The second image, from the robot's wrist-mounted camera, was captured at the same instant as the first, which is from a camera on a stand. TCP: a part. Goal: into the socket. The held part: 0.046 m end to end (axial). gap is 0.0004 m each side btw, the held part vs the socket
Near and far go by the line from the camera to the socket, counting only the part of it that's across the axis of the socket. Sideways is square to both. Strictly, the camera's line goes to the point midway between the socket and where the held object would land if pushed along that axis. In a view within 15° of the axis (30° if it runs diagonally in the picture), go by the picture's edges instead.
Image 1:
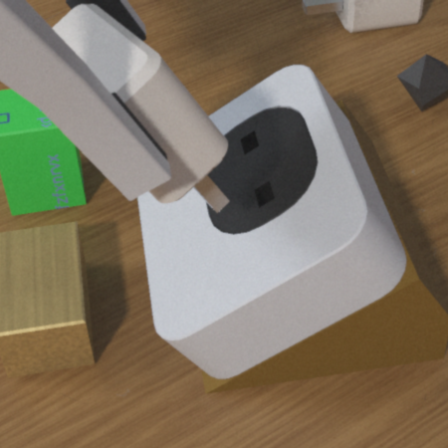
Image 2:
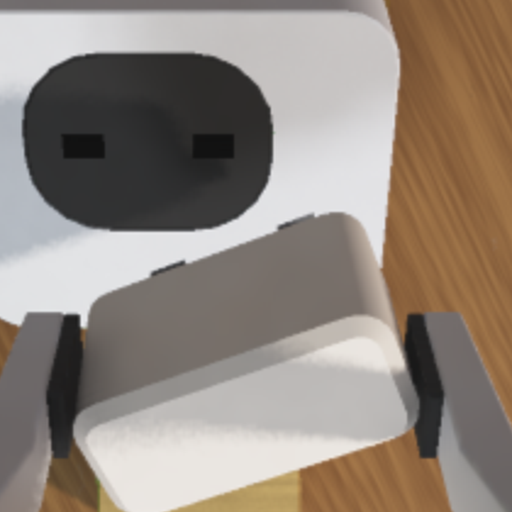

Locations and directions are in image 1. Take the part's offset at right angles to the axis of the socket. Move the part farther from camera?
Yes

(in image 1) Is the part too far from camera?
No

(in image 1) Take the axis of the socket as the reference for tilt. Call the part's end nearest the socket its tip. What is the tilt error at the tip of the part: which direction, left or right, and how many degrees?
Left, 2.6°

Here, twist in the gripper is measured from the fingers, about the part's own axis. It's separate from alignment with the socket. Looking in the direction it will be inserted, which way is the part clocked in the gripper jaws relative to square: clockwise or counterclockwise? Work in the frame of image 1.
Counterclockwise

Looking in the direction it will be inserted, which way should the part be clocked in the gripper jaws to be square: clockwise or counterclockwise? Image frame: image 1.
Clockwise

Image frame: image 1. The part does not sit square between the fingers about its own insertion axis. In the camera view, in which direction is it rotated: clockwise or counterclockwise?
Counterclockwise

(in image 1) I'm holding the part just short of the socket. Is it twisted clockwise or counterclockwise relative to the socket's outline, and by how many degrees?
Counterclockwise, 21.8 degrees.

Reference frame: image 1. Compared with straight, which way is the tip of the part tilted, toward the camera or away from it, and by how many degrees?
Away from the camera, 2.7°

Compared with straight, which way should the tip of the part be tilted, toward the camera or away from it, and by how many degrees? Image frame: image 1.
Toward the camera, 2.7°

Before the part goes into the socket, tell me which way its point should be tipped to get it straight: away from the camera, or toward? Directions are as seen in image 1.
Toward

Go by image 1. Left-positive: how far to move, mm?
-14 mm

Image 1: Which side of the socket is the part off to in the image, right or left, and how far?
Left, 14 mm

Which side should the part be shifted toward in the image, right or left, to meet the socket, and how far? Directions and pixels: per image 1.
Right, 14 mm
